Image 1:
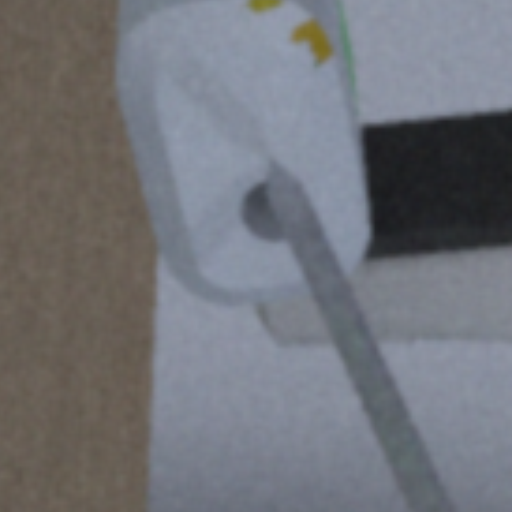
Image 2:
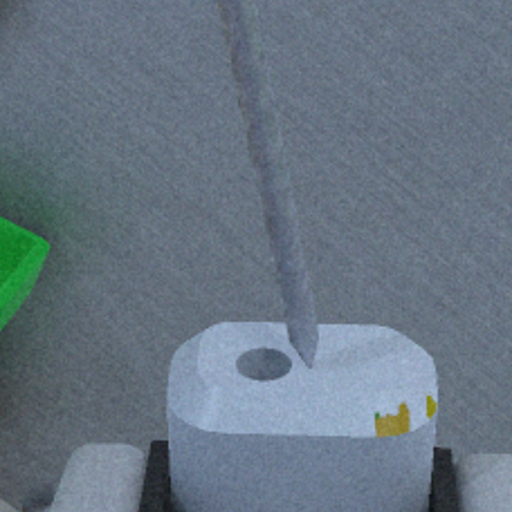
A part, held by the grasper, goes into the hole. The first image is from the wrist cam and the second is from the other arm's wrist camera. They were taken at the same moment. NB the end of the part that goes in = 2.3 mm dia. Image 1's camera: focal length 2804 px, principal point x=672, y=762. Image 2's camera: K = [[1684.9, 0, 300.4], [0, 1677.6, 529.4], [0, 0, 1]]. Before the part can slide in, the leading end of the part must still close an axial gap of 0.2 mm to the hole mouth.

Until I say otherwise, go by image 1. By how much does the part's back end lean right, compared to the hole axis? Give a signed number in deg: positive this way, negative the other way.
13

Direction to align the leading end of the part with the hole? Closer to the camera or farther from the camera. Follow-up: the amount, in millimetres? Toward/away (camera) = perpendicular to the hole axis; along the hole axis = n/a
Farther, 3.6 mm

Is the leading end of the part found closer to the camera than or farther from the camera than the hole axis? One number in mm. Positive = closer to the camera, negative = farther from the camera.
3.6

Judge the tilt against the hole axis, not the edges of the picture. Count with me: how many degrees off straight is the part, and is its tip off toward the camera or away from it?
7 degrees, toward the camera.

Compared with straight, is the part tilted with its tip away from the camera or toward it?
It's tilted with its tip toward the camera.
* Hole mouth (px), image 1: x=275, y=211
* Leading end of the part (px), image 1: x=271, y=160
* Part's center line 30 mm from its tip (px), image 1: x=401, y=444
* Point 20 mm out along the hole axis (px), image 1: x=281, y=365
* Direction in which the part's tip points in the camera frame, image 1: [-0.34, -0.67, 0.66]
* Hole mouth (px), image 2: x=263, y=364
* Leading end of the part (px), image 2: x=310, y=367
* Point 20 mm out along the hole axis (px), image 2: x=265, y=128
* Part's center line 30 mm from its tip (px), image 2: x=244, y=43
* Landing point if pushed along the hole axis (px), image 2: x=310, y=369
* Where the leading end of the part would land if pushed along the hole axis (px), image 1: x=271, y=159
